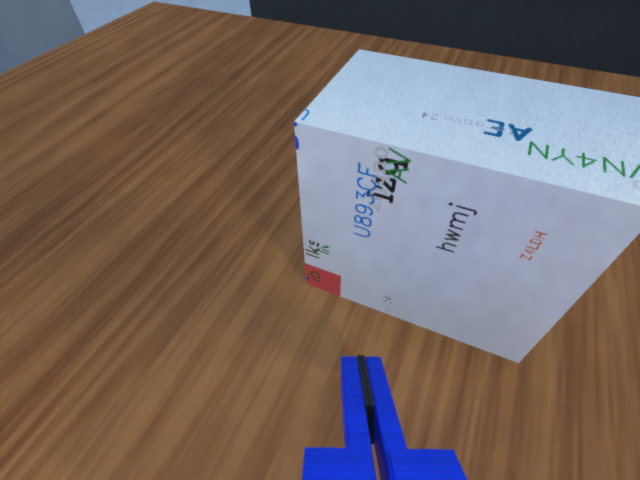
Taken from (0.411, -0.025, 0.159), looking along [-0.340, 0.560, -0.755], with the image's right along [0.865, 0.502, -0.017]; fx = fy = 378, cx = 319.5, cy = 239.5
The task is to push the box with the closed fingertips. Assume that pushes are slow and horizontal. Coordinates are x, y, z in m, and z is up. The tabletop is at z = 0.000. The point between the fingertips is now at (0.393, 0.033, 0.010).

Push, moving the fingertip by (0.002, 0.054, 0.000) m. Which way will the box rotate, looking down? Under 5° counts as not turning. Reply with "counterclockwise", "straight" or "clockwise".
straight
